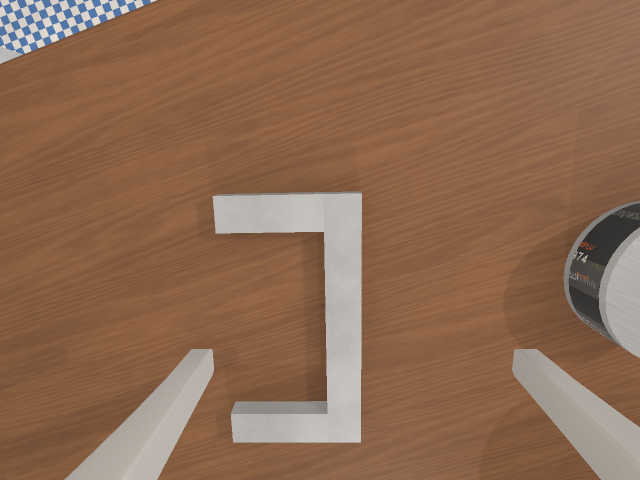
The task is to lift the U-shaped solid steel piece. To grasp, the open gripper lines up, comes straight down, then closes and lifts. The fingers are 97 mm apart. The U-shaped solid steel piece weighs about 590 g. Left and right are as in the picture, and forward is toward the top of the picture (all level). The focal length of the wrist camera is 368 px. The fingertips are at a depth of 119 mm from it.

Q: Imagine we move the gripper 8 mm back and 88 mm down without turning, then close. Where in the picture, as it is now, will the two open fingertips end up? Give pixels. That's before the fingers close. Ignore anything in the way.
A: (261, 290) and (433, 289)

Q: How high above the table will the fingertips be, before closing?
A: 21 mm

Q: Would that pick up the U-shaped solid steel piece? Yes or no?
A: No

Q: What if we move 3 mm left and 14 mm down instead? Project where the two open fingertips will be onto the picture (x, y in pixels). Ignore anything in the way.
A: (215, 339) and (484, 339)

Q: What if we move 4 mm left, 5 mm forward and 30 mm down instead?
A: (224, 309) and (467, 309)

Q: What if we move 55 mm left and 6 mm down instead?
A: (62, 347) and (340, 348)

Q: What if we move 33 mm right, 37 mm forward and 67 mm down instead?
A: (318, 217) and (523, 215)
